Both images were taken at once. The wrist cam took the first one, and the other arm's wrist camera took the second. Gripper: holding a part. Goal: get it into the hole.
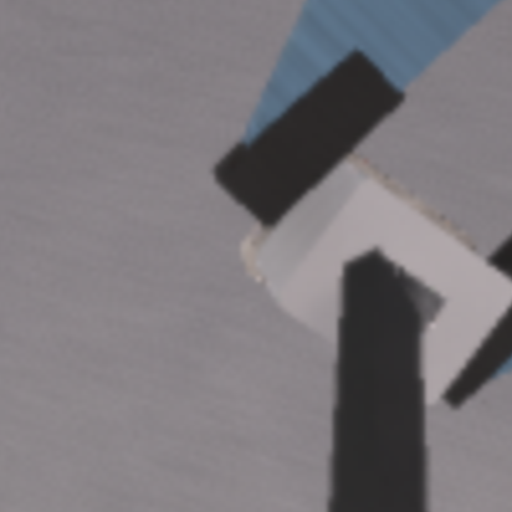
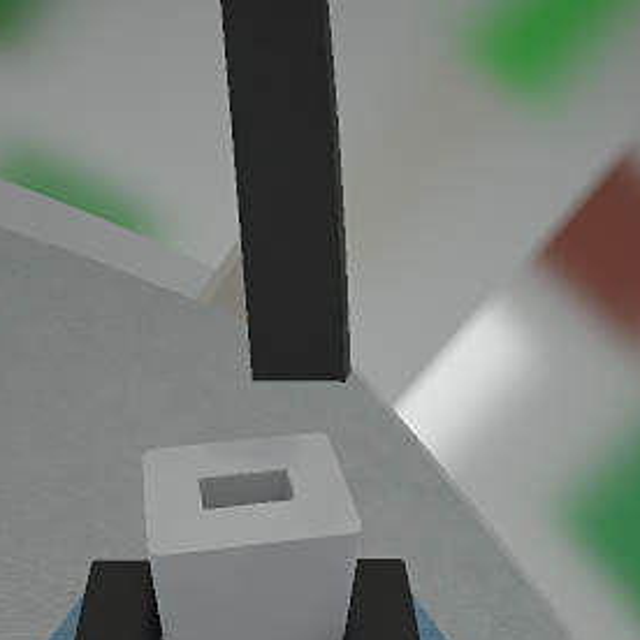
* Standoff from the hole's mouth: 14.4 mm
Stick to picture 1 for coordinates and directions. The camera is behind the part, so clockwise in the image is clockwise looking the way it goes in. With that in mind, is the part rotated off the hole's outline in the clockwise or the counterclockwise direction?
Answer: It's rotated off in the clockwise direction.
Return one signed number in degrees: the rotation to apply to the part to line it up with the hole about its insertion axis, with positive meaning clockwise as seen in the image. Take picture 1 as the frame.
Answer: -23
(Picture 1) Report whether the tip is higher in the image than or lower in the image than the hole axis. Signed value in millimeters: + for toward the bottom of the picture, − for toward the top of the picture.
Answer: -3.7
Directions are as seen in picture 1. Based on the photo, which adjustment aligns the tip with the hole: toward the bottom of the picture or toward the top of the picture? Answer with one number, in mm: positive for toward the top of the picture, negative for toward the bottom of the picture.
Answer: -3.7
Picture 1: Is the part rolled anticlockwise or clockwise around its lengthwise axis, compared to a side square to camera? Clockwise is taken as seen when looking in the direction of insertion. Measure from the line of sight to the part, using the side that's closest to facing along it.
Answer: Anticlockwise
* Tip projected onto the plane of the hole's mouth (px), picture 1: (359, 265)
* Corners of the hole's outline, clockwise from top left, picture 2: (198, 477), (285, 468), (294, 498), (202, 508)
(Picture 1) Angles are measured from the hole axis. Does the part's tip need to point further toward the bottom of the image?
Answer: Yes
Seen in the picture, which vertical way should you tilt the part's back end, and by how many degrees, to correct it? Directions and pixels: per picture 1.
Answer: Up, 16°
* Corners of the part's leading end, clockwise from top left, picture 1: (342, 263), (379, 246), (421, 315), (385, 332)
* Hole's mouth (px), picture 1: (399, 294)
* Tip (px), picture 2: (302, 376)
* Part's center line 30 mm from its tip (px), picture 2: (282, 80)
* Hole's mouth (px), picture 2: (245, 487)
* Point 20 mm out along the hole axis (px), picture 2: (243, 331)
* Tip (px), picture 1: (382, 289)
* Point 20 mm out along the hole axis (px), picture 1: (436, 333)
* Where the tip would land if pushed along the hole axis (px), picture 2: (297, 483)
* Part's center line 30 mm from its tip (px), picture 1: (381, 444)
